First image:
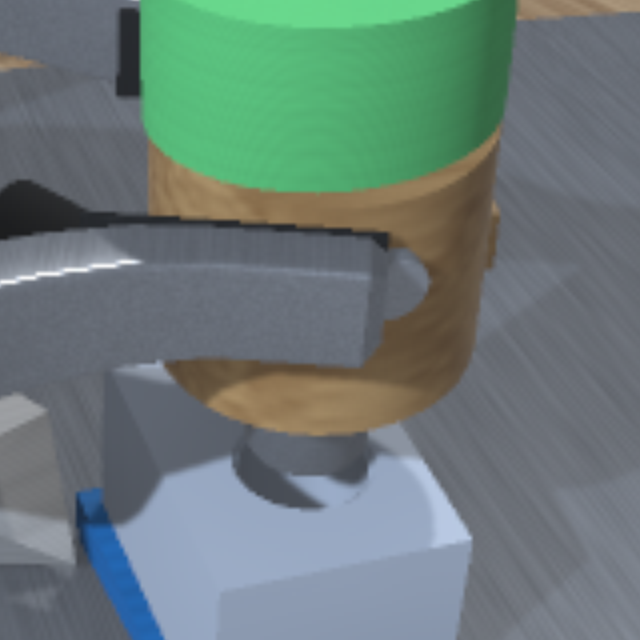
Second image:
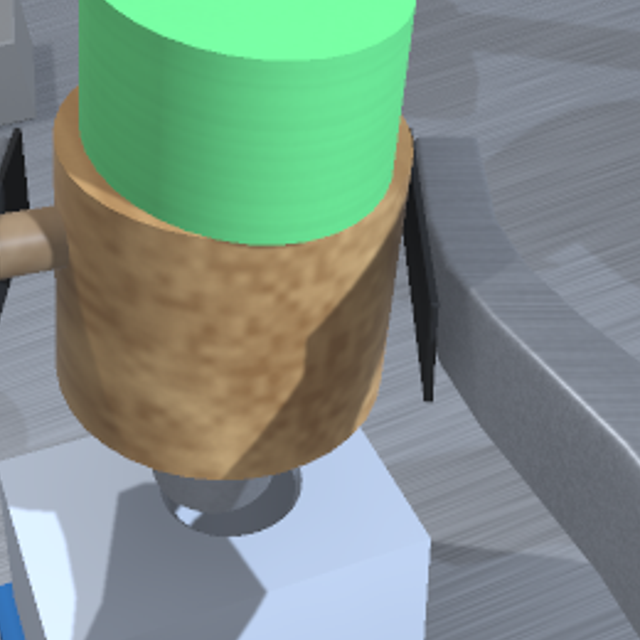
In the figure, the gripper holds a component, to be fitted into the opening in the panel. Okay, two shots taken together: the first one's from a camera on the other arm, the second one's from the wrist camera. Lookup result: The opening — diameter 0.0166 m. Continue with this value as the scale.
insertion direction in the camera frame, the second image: [0.00, 0.88, 0.47]
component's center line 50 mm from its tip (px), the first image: (325, 111)
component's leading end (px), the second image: (212, 467)
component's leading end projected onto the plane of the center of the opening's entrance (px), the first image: (304, 449)
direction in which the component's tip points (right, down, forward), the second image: [-0.07, 0.87, 0.49]
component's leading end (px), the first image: (306, 435)

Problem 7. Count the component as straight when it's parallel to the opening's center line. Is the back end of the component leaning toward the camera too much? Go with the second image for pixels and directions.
Yes

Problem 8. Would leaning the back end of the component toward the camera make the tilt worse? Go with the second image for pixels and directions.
Yes
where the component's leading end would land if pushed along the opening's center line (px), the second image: (213, 480)
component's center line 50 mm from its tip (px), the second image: (233, 141)

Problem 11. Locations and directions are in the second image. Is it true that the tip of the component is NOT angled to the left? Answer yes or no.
no
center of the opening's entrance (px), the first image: (304, 461)
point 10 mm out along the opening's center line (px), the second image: (229, 422)
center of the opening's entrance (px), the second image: (231, 481)
